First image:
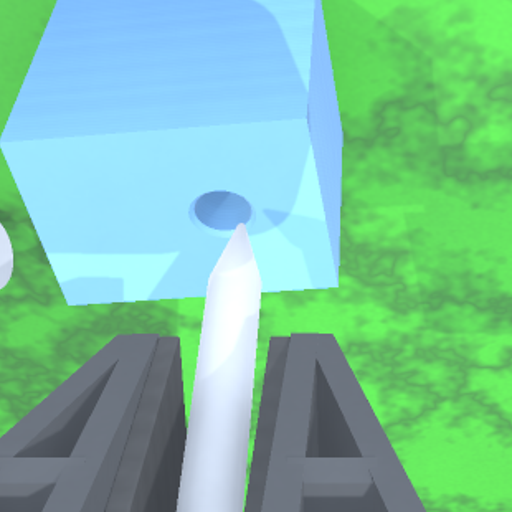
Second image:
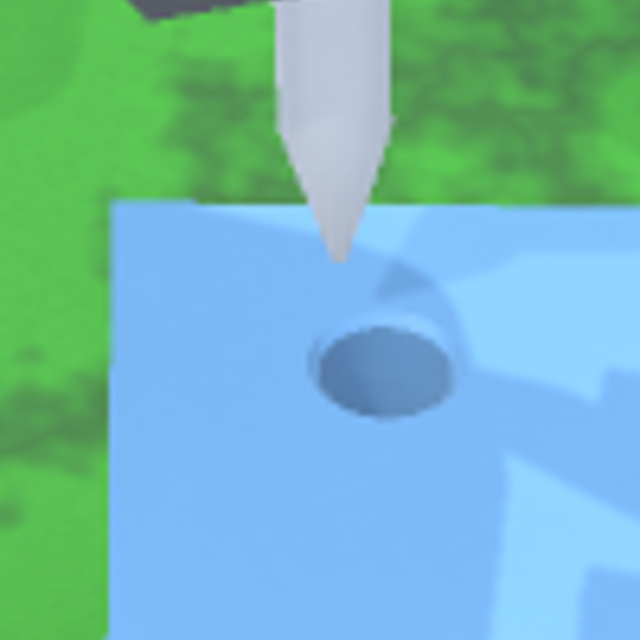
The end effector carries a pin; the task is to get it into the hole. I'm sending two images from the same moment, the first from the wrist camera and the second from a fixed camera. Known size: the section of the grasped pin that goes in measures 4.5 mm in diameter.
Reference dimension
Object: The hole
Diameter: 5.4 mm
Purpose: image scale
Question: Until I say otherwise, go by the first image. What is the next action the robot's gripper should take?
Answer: Swing the pin's tail end 3.2° away from the viewer, pivoting on its tip. Shift the pin 1.9 mm to the left and 2.5 mm away from the viewer. Then push it straight in.
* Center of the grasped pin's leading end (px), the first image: (241, 225)
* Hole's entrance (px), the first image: (222, 214)
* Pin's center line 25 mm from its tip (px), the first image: (213, 481)
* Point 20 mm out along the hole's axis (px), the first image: (194, 404)
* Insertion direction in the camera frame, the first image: [0.00, -0.59, 0.81]
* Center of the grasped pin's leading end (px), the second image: (339, 257)
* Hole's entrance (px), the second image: (385, 364)
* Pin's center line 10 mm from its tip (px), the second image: (333, 59)
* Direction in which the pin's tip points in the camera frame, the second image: [0.03, 0.62, 0.78]
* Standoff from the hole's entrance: 3.4 mm
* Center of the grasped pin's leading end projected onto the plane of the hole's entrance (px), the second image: (337, 321)
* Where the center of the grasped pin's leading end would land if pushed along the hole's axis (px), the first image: (245, 198)
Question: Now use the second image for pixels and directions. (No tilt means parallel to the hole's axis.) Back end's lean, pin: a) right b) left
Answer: b
